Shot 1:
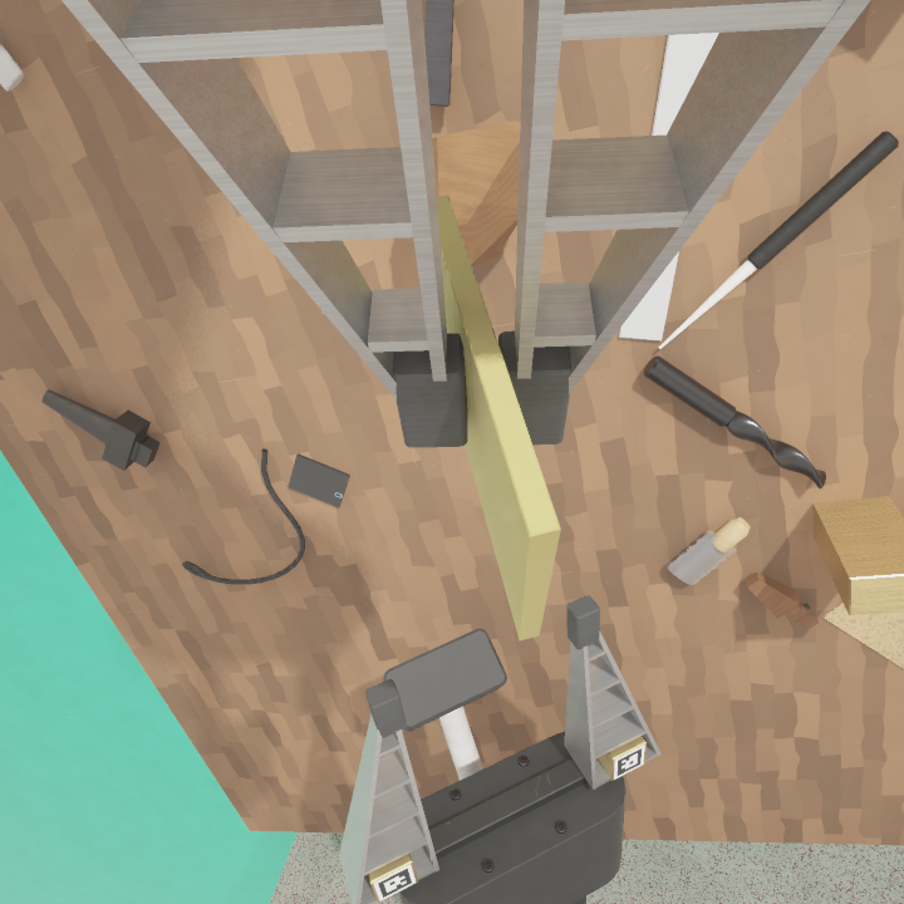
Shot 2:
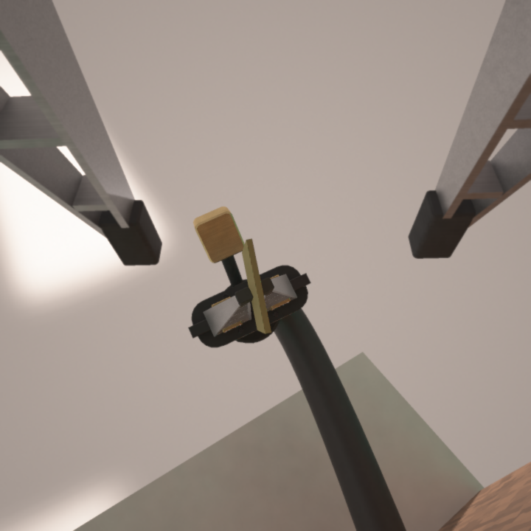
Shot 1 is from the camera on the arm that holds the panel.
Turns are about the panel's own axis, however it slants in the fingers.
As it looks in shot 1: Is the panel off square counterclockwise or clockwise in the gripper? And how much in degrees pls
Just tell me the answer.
Counterclockwise, 13°
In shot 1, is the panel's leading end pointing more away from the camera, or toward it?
Away
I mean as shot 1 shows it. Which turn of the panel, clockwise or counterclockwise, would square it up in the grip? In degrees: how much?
Clockwise, 13°
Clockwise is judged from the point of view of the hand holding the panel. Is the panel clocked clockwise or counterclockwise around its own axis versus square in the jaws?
Counterclockwise
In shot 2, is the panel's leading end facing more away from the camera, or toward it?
Toward
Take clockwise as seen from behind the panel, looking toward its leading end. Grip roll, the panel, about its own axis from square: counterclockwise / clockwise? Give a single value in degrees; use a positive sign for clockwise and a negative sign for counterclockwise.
-13
